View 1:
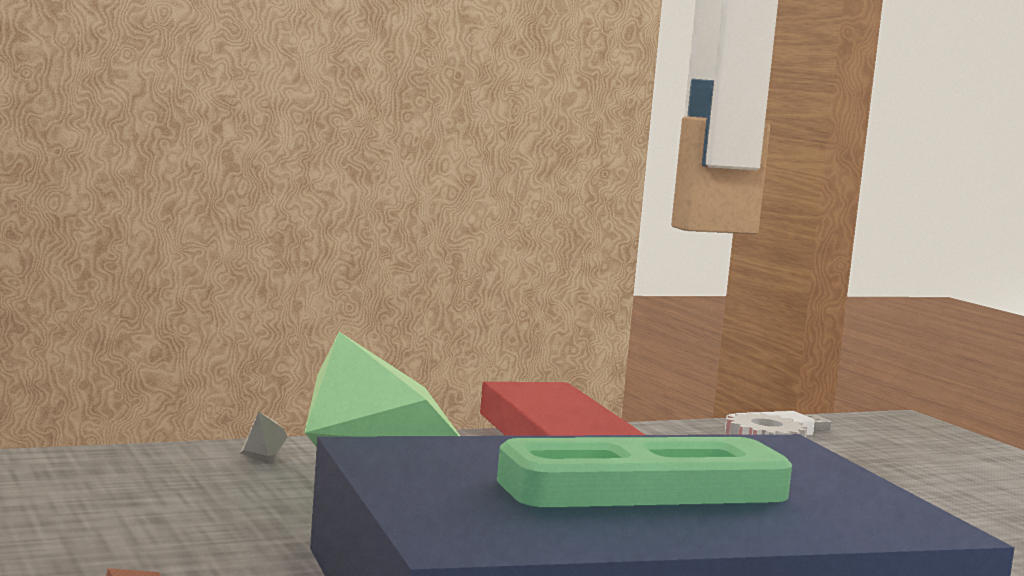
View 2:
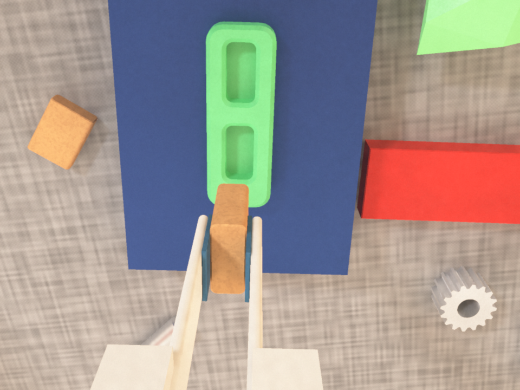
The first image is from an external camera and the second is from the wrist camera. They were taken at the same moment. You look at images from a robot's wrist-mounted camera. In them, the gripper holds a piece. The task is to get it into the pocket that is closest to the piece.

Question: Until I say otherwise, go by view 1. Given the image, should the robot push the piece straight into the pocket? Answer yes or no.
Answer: Yes. It's lined up and straight, so push it straight in.
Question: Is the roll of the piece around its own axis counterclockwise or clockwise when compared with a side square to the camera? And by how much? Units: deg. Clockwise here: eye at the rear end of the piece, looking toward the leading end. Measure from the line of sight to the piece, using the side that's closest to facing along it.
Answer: counterclockwise, 27 deg
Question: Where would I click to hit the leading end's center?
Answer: x=714, y=230
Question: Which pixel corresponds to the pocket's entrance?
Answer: x=693, y=449
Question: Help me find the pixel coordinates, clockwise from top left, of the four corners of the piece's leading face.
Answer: x=670, y=226, x=742, y=230, x=758, y=234, x=685, y=231
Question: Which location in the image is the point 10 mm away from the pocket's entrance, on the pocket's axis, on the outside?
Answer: x=697, y=417
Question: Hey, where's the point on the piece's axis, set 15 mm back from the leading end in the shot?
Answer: x=719, y=180
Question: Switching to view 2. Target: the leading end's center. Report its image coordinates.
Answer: x=232, y=214
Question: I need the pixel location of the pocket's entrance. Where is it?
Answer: x=239, y=154
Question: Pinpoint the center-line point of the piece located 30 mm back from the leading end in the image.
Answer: x=228, y=256
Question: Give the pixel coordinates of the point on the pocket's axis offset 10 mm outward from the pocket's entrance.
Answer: x=238, y=161
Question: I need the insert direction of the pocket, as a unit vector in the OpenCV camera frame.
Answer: [0.00, -0.41, 0.91]
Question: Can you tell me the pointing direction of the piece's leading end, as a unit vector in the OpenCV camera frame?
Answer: [0.00, -0.41, 0.91]
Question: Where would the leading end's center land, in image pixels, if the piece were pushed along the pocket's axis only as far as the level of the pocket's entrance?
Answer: x=239, y=152
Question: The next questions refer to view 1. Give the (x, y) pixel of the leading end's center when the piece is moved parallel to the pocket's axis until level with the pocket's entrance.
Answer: x=691, y=449
